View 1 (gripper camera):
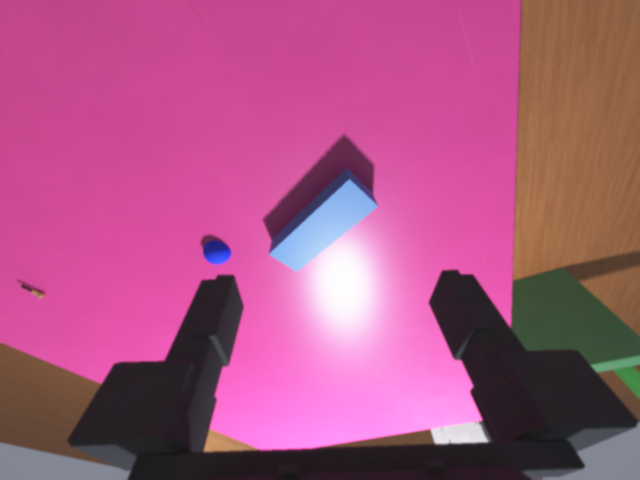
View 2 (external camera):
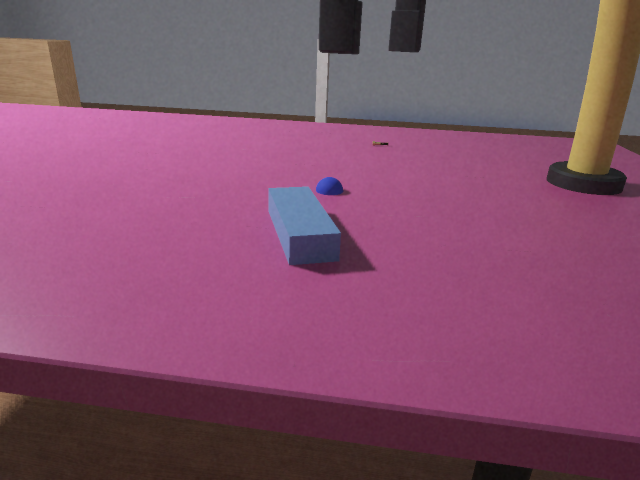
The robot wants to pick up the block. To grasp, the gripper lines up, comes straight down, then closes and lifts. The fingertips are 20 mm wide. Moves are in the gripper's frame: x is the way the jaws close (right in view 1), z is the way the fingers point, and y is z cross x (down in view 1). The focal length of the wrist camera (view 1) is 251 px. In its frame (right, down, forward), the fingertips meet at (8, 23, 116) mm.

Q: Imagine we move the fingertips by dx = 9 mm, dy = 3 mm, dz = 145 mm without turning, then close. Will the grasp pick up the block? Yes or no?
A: No
